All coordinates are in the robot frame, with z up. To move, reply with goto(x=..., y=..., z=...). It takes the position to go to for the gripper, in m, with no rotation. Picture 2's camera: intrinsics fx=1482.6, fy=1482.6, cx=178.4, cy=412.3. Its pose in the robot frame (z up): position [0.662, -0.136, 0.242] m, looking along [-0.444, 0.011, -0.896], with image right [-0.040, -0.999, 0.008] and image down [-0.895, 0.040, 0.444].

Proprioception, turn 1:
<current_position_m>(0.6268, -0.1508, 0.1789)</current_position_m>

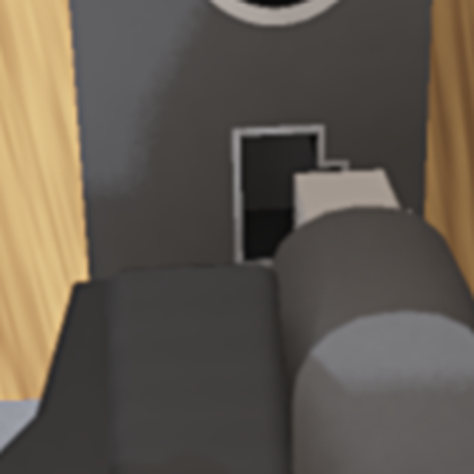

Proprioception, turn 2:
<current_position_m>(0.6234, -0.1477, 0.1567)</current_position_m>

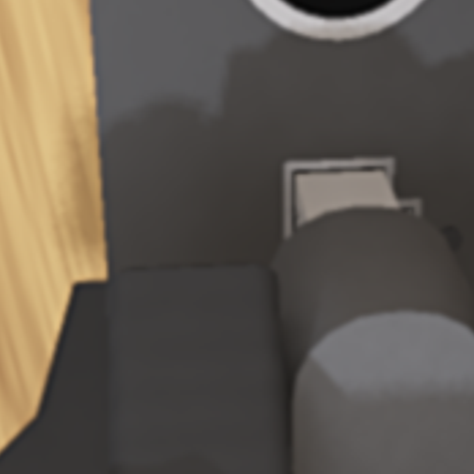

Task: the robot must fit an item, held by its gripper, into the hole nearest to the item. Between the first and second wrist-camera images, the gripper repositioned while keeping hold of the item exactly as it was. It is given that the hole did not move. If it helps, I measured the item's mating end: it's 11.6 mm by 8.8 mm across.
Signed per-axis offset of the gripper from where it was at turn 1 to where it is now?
(-0.0034, 0.0031, -0.0222)
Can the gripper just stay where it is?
goto(x=0.6234, y=-0.1477, z=0.1567)
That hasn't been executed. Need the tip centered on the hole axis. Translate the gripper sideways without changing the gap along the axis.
goto(x=0.6234, y=-0.1477, z=0.1567)
